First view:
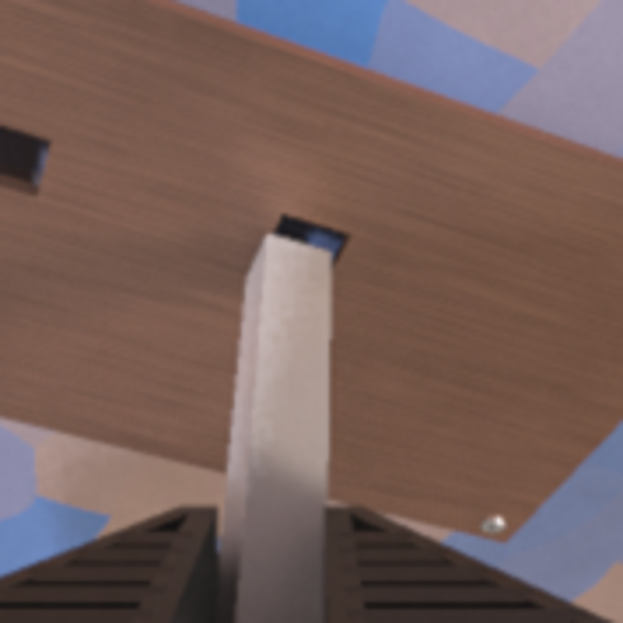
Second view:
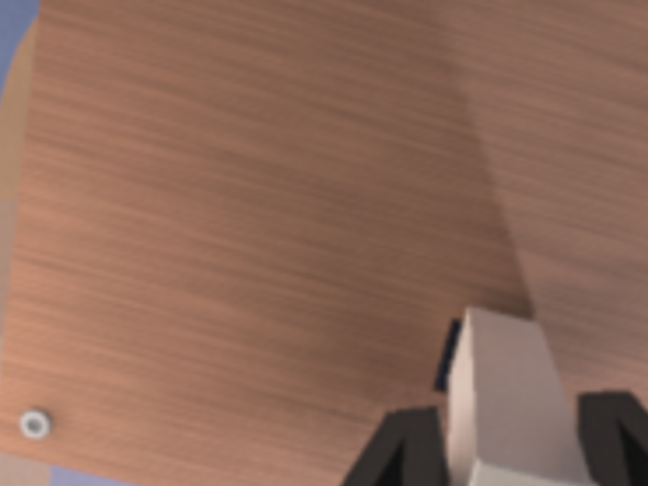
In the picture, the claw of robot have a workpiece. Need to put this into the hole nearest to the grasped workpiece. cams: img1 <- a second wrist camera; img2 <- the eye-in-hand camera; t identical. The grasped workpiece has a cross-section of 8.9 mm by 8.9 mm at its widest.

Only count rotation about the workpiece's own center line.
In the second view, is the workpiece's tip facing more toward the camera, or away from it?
Away
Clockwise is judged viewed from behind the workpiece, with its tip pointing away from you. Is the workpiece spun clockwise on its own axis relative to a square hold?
Yes
